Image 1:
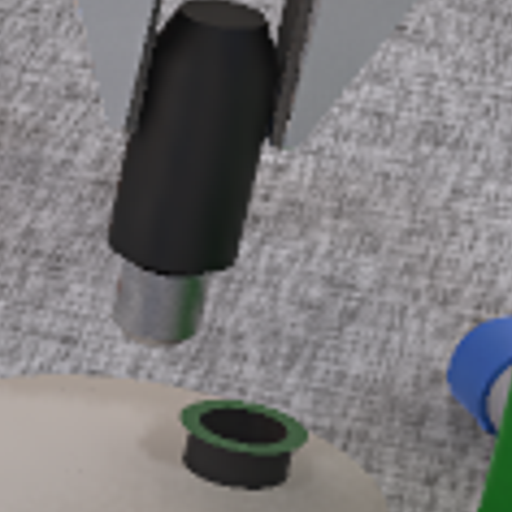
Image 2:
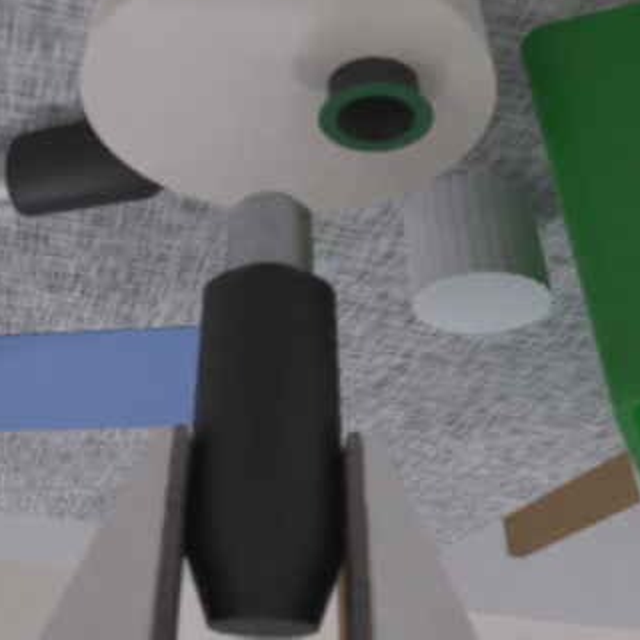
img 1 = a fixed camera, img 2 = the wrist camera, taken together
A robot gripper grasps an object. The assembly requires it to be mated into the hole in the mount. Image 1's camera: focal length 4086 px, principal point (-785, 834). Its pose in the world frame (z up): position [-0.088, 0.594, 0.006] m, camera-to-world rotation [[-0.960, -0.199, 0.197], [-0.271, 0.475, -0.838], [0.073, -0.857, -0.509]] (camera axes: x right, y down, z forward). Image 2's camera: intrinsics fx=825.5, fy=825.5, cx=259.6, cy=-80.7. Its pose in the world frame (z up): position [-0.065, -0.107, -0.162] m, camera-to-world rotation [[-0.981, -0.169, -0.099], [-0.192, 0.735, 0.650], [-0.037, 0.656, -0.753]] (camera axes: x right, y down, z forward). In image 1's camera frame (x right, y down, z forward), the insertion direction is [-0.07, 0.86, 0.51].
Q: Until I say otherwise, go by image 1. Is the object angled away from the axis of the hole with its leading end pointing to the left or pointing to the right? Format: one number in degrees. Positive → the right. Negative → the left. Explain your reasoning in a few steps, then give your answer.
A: Leading end at (152, 334)
50 mm back along its center line: (222, 16)
If it were straight, that would be at (218, 15)
The difference has a component of 3.7 px to the right
At about 7.14 px/mm, that's 3.7 / 7.14 = 0.5 mm
Its tail end leans asin(0.5 / 50) = 1° that way, so its leading end points to the left
Answer: -1
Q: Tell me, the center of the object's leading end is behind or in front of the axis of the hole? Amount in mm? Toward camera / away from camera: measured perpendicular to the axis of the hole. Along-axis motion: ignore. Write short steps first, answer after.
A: Image 1: leading end at (152, 334), hole at (243, 426)
Image 2: leading end at (271, 206), hole at (375, 119)
Let g be the gap along the axis, d the offset away from image 1's camera, and s the offset to the right in image 1
s ≈ -16.0 mm
In image 1 it looks 11.0 mm out along the axis: 0.92 g + 0.39 d + 0.01 s = 11.0
In image 2 it looks 12.4 mm out along the axis: 0.82 g - 0.54 d + 0.2 s = 12.4
Solving: g = 14.8 mm, d = -6.4 mm
Answer: In front, 6.4 mm
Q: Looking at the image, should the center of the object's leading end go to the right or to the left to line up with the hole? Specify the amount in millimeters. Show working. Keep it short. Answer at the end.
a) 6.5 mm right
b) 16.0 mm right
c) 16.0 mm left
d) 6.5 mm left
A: Leading end at (152, 334), hole at (243, 426)
Gap along the axis ≈ 14.7 mm
Pushed straight in, it lands at (134, 423)
Its miss has a component of 108.0 px to the left
Scale that way ≈ 6.76 px/mm
Offset = 108.0 / 6.76 = 16.0 mm
Answer: b
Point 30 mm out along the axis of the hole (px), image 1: (284, 243)
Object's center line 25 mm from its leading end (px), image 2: (267, 379)
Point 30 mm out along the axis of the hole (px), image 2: (390, 299)
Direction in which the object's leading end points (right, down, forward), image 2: [0.03, -0.66, 0.75]
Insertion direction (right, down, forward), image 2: [0.04, -0.66, 0.75]
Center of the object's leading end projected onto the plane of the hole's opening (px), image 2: (273, 126)
